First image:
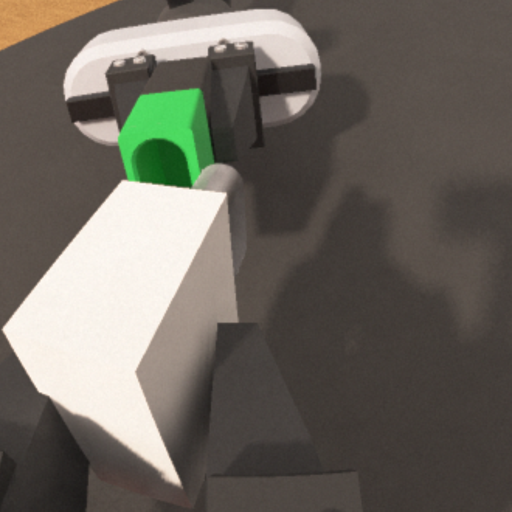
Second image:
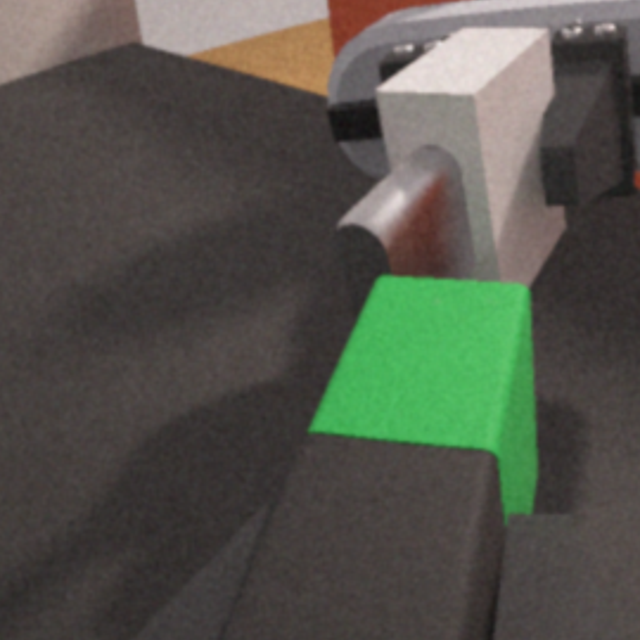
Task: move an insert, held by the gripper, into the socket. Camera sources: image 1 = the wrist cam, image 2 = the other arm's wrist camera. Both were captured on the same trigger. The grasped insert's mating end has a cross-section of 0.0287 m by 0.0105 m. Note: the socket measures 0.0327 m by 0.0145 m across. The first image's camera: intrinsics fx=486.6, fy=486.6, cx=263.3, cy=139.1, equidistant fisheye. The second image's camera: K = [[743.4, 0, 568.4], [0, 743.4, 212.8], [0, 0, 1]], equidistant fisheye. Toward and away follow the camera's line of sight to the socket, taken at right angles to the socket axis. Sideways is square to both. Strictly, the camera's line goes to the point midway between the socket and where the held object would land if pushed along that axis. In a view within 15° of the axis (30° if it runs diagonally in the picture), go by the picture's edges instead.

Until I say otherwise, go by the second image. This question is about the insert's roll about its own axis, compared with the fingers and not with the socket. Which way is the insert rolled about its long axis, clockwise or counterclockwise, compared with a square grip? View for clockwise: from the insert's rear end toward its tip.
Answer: counterclockwise
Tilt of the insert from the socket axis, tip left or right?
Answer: left
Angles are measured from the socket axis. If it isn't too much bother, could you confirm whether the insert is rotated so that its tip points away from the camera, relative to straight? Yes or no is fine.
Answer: Yes
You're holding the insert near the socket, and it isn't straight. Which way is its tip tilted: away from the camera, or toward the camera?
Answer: away
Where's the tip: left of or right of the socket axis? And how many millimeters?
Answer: 17.8 mm left
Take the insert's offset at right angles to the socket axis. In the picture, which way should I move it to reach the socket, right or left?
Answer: right
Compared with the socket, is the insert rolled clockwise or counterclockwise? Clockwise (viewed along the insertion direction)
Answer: clockwise
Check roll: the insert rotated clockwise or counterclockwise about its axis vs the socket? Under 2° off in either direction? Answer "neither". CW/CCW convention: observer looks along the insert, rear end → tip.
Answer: clockwise
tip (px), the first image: (225, 211)
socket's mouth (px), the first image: (167, 192)
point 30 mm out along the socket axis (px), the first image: (148, 265)
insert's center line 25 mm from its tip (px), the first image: (190, 282)
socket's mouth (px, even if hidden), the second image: (463, 387)
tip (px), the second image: (372, 294)
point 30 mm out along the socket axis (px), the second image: (494, 267)
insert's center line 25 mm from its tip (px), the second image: (440, 216)
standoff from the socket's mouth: 16.0 mm
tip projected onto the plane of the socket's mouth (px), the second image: (342, 360)
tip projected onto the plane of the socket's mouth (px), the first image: (228, 177)
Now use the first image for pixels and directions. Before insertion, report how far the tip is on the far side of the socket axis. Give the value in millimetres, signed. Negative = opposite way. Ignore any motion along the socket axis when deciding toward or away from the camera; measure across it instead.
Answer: -8.8
